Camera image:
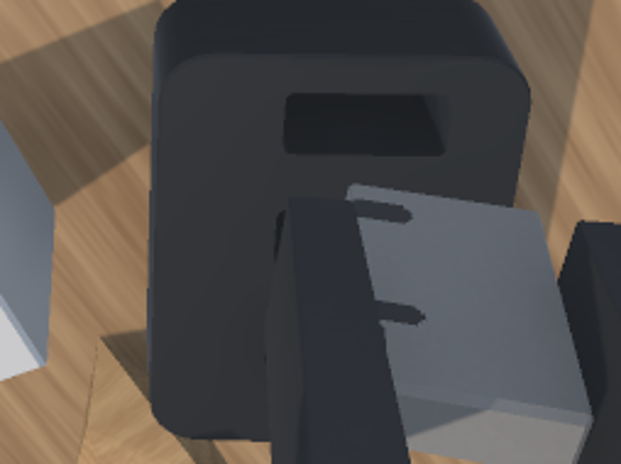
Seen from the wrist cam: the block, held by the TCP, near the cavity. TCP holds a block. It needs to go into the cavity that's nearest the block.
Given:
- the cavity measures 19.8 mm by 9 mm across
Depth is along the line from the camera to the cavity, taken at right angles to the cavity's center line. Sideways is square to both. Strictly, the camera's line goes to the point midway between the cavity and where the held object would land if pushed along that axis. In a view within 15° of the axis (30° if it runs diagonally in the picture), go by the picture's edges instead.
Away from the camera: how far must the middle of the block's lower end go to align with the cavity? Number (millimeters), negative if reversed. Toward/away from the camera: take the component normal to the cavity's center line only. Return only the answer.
3
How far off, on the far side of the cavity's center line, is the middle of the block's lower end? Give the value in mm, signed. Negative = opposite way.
-3
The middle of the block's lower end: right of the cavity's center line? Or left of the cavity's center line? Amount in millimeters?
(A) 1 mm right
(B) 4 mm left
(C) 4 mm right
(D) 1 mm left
C
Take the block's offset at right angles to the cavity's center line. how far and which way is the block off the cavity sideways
4 mm right
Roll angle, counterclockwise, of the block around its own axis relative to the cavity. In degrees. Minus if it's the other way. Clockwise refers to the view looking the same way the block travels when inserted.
-4
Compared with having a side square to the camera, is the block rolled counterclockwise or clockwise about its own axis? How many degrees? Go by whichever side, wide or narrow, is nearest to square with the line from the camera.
17° clockwise
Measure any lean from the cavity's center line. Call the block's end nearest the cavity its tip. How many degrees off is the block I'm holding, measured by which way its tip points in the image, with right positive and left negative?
8°
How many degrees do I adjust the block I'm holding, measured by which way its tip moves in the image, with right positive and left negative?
-8°
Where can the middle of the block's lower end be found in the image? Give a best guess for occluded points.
(435, 221)
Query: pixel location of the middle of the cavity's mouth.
(366, 125)
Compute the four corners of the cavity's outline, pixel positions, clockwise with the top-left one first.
(286, 92), (454, 94), (445, 156), (281, 154)
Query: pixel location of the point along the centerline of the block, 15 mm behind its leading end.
(453, 337)
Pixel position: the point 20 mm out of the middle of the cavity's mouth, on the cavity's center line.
(404, 237)
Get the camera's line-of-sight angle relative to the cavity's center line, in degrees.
37
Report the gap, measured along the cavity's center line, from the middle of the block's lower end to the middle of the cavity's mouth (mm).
22
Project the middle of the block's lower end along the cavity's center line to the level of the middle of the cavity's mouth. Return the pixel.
(389, 99)
